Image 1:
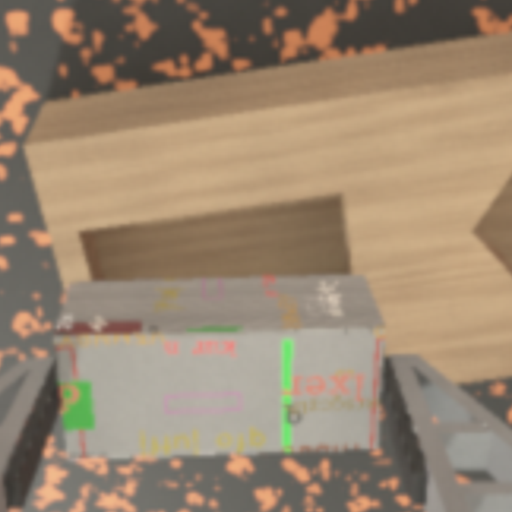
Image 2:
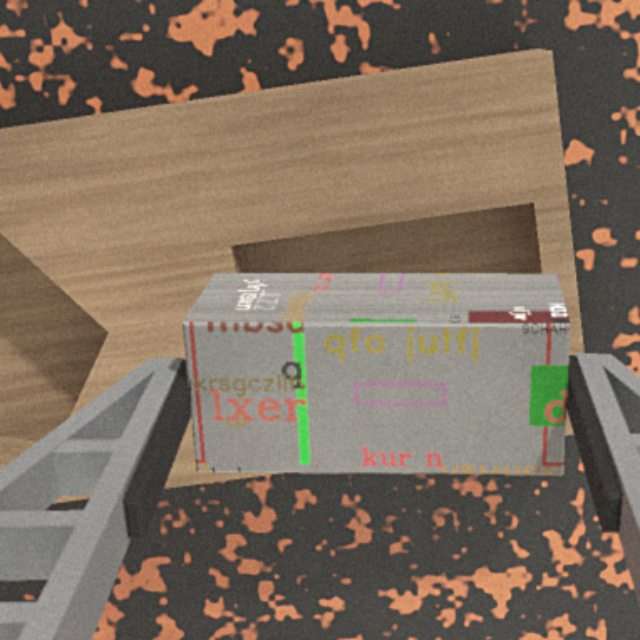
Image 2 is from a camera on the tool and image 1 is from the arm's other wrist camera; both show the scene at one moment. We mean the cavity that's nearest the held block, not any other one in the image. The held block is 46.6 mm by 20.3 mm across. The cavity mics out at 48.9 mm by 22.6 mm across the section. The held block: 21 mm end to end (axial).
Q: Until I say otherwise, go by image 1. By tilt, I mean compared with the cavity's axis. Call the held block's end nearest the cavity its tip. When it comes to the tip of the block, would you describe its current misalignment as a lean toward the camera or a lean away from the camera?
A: Away

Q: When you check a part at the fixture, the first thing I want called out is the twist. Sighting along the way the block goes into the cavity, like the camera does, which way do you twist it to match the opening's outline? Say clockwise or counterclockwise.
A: counterclockwise

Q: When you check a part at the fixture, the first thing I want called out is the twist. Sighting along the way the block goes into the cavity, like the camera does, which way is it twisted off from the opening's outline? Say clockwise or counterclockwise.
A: clockwise

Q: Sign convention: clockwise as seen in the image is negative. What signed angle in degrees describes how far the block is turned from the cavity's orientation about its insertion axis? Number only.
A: -8

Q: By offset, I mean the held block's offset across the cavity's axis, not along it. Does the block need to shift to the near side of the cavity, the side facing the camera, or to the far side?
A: far

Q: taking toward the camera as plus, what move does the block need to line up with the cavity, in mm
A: -1.0 mm
